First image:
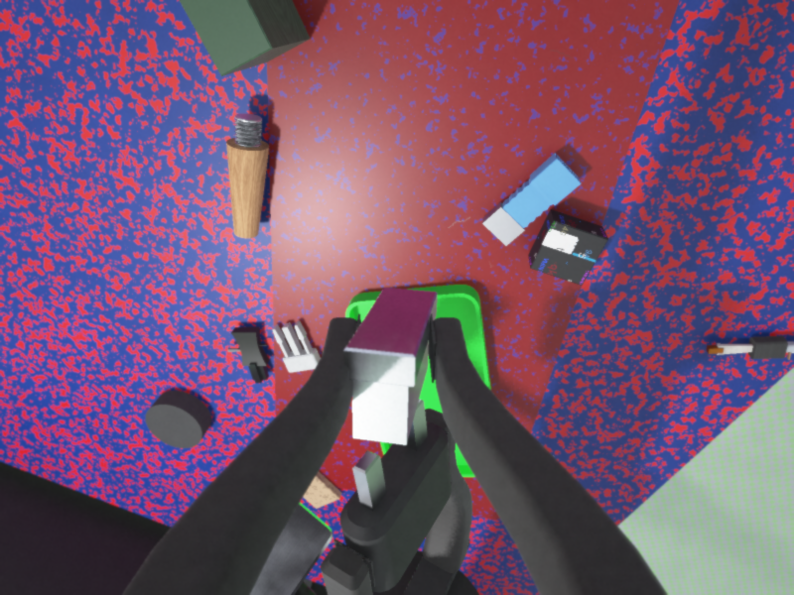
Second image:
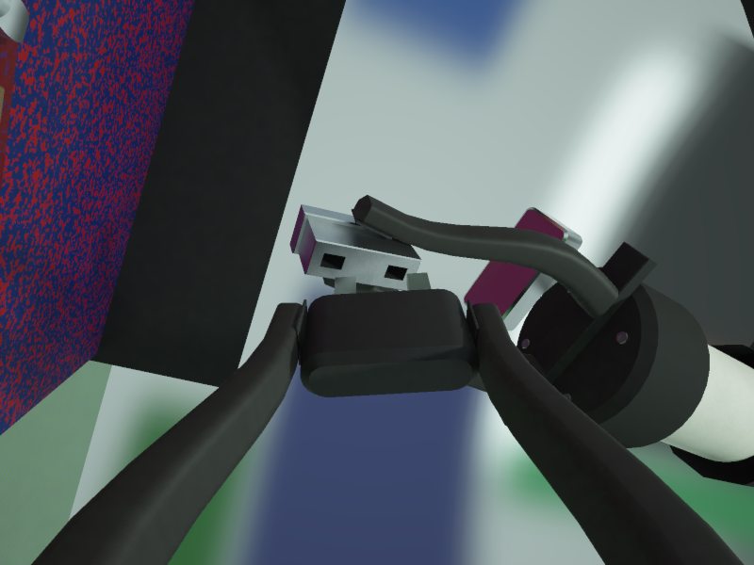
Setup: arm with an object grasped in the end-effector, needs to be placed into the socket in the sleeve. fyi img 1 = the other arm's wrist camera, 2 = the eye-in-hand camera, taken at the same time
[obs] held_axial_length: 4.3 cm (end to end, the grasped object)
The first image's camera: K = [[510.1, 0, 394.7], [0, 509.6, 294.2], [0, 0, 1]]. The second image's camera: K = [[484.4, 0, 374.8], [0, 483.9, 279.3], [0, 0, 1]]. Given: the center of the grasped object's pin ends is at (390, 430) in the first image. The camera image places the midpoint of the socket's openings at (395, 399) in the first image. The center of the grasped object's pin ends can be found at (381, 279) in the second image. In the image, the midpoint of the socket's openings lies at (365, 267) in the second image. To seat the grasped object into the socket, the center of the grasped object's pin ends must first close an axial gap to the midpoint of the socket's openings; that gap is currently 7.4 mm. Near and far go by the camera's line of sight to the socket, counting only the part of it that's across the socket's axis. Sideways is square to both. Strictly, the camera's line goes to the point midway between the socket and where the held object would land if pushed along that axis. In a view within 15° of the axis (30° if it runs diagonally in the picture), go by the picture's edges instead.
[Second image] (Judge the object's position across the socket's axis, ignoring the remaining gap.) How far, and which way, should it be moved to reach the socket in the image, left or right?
2.7 mm left

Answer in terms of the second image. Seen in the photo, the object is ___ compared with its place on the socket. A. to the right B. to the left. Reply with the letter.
A

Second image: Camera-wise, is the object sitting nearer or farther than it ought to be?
farther

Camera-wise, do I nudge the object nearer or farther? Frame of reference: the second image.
nearer

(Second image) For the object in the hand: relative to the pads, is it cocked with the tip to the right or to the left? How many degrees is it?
4° left

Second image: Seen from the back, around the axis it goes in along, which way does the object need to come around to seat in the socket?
Clockwise

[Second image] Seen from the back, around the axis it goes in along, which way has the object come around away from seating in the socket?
Counterclockwise

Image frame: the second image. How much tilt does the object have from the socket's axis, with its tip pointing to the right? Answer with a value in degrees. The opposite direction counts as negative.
12

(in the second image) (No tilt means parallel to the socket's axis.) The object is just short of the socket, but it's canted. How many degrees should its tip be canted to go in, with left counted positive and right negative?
+12°
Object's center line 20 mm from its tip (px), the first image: (398, 480)
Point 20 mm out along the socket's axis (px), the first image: (393, 462)
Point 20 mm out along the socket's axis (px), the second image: (382, 301)
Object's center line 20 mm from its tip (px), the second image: (385, 318)
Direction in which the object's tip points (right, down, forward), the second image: [-0.04, -0.54, 0.84]
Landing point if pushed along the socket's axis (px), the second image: (374, 267)
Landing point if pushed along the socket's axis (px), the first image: (390, 406)

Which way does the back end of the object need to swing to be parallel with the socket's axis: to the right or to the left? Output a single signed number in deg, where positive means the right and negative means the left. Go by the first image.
-7

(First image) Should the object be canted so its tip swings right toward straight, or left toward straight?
Right
